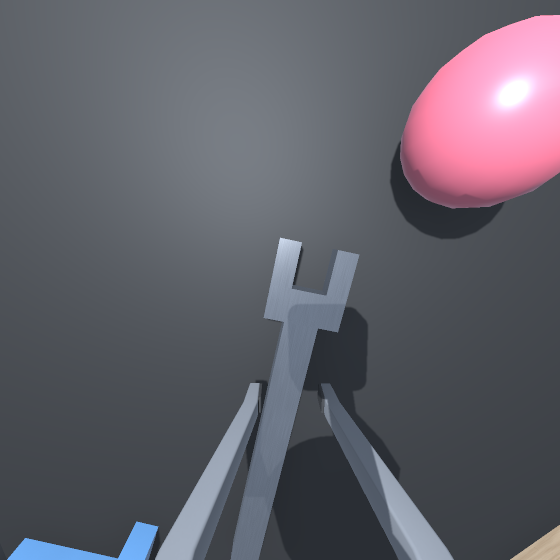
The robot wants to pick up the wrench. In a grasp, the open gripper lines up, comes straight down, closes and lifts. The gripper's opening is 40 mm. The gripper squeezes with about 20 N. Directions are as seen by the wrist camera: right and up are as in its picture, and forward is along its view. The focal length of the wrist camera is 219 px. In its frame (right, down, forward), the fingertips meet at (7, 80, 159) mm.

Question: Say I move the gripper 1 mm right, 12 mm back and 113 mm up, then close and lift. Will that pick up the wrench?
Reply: No
